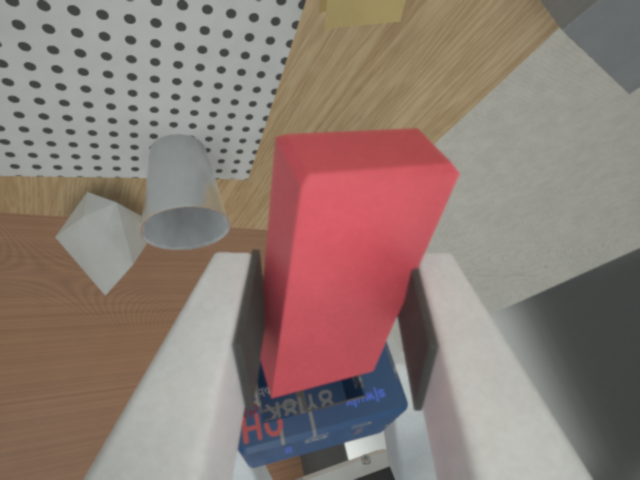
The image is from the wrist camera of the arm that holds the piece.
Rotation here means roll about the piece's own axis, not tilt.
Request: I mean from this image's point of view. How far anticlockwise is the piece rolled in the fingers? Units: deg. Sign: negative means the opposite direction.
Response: 20

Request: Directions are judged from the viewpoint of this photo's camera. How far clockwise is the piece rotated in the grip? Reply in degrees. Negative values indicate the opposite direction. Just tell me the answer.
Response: -20

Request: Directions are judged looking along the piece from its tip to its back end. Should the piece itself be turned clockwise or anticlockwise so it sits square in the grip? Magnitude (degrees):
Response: 20 degrees anticlockwise
